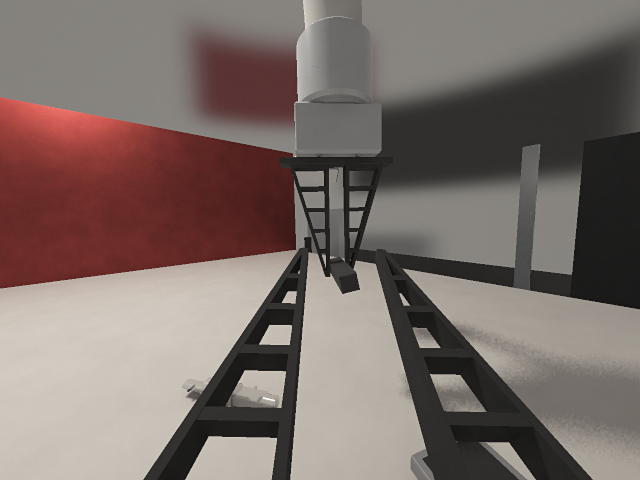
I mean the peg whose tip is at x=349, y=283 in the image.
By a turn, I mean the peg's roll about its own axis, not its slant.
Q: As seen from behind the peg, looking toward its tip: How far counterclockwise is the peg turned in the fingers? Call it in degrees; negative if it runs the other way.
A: -12
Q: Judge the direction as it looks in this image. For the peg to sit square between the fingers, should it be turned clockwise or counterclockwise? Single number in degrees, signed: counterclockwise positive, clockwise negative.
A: -12
